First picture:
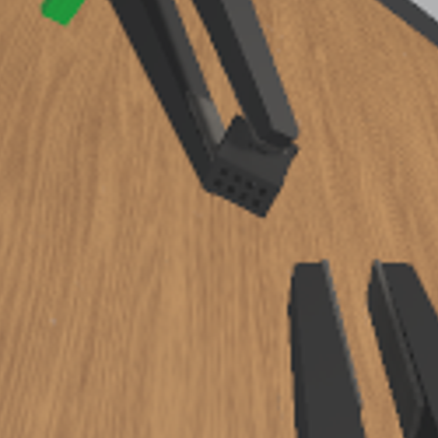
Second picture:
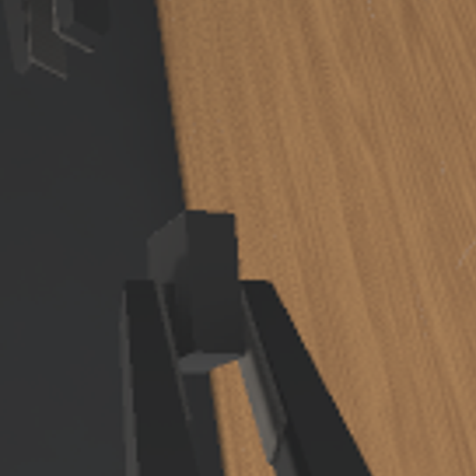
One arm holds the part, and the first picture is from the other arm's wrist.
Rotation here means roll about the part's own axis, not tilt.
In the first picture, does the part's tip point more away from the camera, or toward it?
Toward

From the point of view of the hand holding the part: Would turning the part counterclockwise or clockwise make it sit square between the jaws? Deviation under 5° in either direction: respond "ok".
Counterclockwise

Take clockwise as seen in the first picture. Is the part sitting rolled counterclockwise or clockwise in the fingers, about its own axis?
Counterclockwise

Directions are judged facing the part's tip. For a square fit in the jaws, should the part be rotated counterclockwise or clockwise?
Clockwise
